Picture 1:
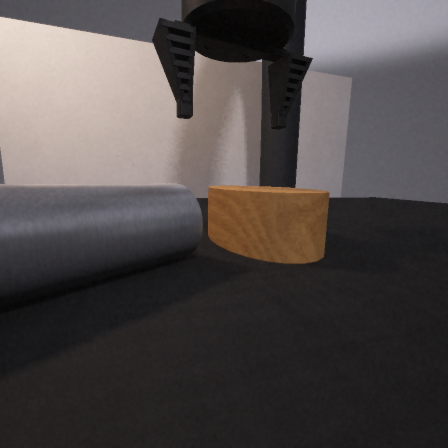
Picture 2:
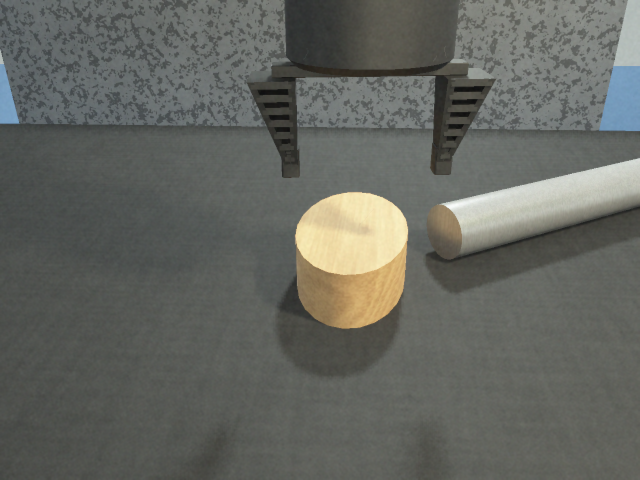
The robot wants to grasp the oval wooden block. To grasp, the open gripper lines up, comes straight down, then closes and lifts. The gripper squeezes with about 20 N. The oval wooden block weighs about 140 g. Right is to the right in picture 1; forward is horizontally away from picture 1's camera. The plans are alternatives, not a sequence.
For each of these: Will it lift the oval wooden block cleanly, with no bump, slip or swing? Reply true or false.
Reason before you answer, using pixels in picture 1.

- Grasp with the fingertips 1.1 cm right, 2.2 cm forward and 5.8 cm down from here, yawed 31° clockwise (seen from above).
Open fingertips: (206, 195) and (285, 197)
Their height above the table: 2.6 cm
Way in: clear.
The fingers overlap it by 0.9 cm from their tips.
They meet a corner or a slope.
That's too steep for friction to hold.
Answer: false

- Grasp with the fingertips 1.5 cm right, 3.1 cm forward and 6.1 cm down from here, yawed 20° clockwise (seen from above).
Open fingertips: (209, 198) and (285, 199)
Their height above the table: 2.3 cm
Way in: clear.
The fingers overlap it by 1.2 cm from their tips.
They meet a corner or a slope.
That's too steep for friction to hold.
Answer: false
